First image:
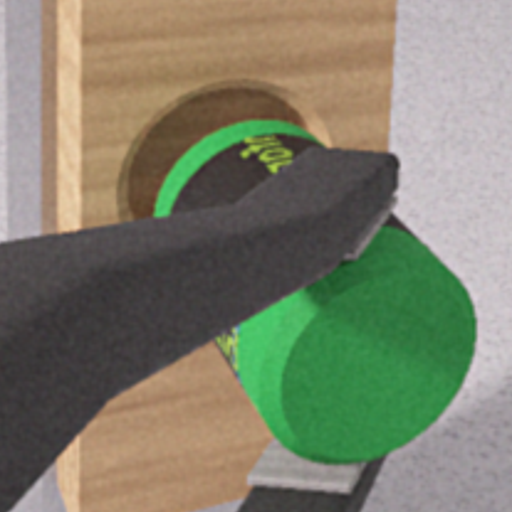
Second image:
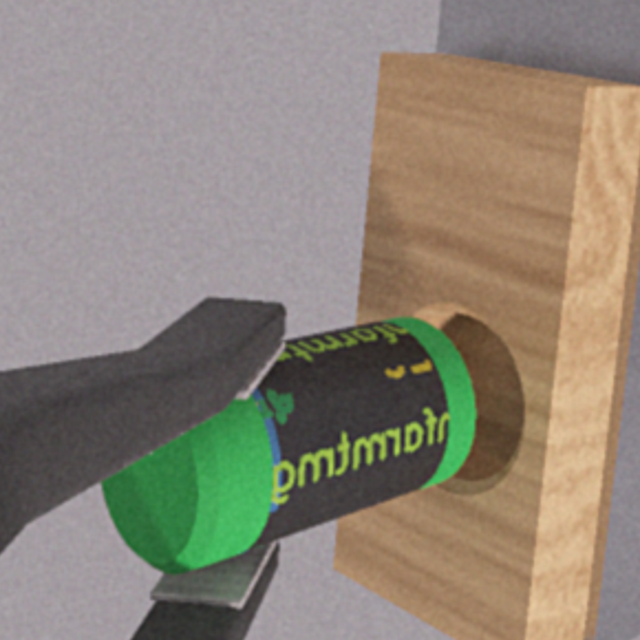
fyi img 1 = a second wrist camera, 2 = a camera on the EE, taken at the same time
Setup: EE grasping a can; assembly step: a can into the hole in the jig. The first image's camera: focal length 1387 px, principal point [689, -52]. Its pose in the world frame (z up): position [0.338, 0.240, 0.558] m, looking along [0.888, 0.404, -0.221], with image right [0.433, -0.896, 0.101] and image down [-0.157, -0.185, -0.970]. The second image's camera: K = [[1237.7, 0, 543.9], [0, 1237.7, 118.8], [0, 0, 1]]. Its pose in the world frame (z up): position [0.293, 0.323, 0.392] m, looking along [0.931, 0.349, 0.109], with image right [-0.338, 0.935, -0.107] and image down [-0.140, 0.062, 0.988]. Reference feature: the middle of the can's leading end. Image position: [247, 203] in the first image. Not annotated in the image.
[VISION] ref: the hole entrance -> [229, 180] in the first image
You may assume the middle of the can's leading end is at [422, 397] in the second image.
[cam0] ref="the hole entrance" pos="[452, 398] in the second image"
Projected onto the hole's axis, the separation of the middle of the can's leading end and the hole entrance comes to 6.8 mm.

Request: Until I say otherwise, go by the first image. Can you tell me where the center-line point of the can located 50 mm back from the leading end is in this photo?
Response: [367, 353]
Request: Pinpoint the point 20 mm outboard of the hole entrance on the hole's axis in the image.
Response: [268, 231]
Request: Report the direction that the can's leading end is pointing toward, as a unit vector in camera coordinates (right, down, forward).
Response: [-0.56, -0.23, 0.80]
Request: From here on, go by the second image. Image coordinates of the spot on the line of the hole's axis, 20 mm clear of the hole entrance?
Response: [368, 421]
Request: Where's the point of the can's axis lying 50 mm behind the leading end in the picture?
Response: [169, 467]
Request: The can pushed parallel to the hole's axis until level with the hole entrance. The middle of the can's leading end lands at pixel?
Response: [449, 390]
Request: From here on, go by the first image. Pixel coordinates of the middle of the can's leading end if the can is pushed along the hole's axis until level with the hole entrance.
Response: [234, 186]
